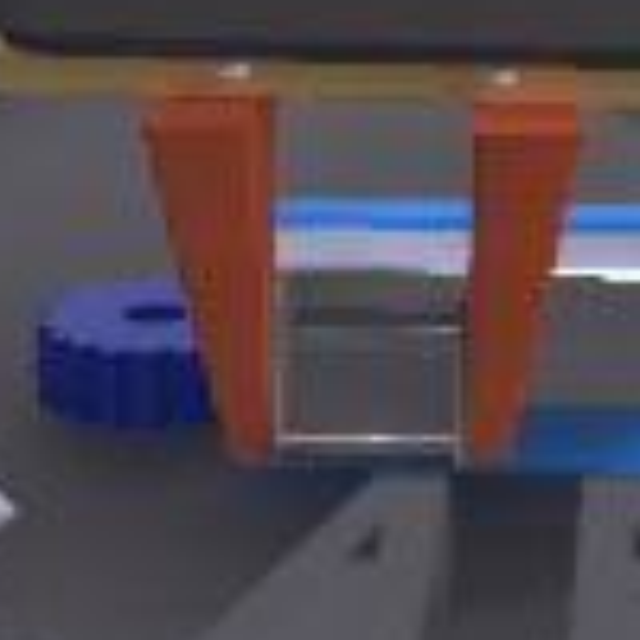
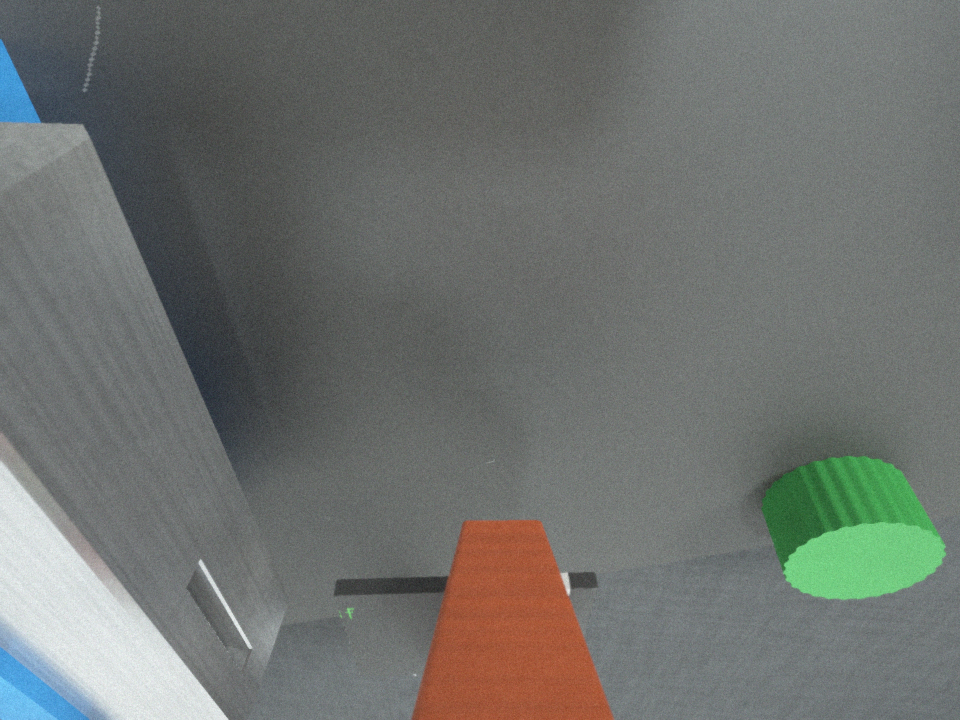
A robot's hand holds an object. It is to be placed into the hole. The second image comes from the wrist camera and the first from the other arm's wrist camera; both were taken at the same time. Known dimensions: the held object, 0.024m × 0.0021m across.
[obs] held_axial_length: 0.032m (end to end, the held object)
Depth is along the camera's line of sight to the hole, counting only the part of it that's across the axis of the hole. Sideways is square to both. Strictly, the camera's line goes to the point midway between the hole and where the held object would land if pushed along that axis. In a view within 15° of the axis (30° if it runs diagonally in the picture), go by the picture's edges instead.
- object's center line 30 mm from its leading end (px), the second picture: [570, 625]
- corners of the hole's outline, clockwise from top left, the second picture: [200, 562], [251, 649], [243, 672], [188, 587]
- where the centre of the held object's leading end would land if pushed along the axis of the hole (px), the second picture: [222, 621]

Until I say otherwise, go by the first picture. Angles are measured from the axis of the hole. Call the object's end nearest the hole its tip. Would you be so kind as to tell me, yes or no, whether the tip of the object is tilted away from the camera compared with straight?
No

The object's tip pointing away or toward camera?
toward
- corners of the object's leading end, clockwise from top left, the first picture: [294, 348], [456, 350], [455, 363], [295, 361]
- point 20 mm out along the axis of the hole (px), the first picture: [372, 362]
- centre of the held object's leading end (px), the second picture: [348, 632]
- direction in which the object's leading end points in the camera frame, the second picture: [-1.00, 0.02, -0.02]
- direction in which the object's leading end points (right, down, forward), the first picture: [-0.04, -0.42, 0.91]
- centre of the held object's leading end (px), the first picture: [375, 355]
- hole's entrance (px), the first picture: [378, 319]
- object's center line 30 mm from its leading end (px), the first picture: [366, 451]
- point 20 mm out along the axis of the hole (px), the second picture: [367, 634]

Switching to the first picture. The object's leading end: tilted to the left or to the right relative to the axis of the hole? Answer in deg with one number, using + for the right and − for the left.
-1
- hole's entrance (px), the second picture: [223, 621]
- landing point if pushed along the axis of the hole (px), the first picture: [380, 318]
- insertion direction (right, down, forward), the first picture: [-0.04, -0.32, 0.95]

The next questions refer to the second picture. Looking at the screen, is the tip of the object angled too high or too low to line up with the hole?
Too low

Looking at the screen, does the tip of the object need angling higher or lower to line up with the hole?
Higher
